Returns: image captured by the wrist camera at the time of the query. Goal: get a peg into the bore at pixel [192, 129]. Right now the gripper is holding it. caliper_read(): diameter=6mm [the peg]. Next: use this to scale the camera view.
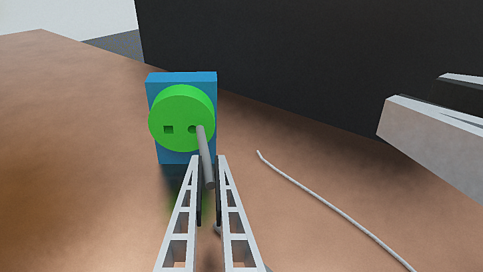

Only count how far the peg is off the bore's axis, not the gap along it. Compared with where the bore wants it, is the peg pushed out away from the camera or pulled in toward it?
Pulled in

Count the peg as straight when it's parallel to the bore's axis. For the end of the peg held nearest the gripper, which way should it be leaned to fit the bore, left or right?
left

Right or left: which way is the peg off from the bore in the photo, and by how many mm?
Right, 5.2 mm

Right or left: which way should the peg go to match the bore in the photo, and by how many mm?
Left, 5.2 mm
